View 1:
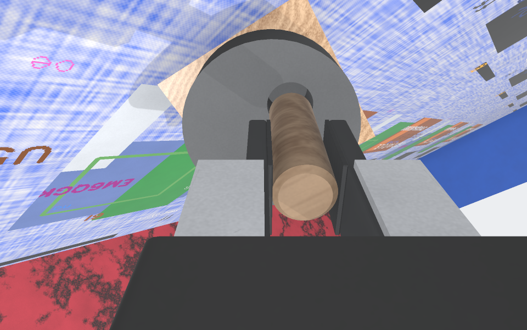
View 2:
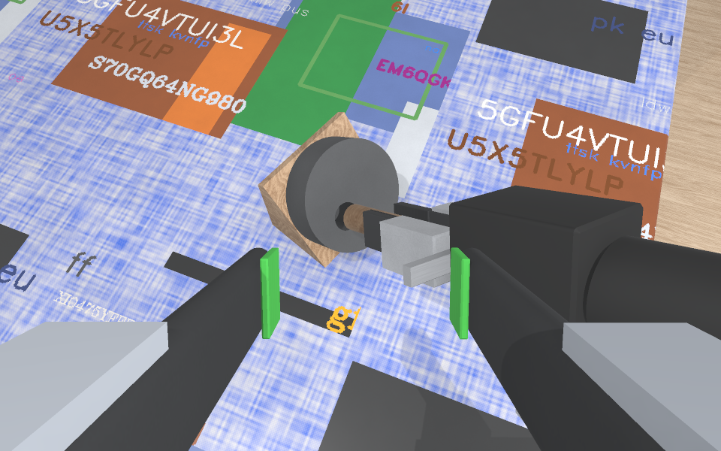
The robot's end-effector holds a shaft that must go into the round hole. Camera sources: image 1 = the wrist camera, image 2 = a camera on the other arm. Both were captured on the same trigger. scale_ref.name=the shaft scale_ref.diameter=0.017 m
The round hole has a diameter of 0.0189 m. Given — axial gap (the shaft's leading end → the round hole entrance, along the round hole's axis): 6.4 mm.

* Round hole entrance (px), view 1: [290, 104]
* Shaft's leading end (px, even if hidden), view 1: [290, 112]
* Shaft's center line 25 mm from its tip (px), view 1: [295, 138]
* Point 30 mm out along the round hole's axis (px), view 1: [296, 134]
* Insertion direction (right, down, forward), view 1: [0.00, -0.47, 0.88]
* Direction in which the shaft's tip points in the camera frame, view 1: [0.01, -0.47, 0.88]
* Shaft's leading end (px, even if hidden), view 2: [352, 216]
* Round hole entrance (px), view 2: [346, 216]
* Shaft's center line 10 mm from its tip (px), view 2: [362, 219]
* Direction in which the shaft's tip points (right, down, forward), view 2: [-0.60, -0.18, 0.78]
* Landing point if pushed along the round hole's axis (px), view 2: [347, 215]
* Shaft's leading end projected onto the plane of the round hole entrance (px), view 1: [289, 106]

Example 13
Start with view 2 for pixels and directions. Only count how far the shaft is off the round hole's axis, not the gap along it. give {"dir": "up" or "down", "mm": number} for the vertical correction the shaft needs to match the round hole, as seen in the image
{"dir": "down", "mm": 1}

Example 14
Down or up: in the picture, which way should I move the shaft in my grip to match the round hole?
down
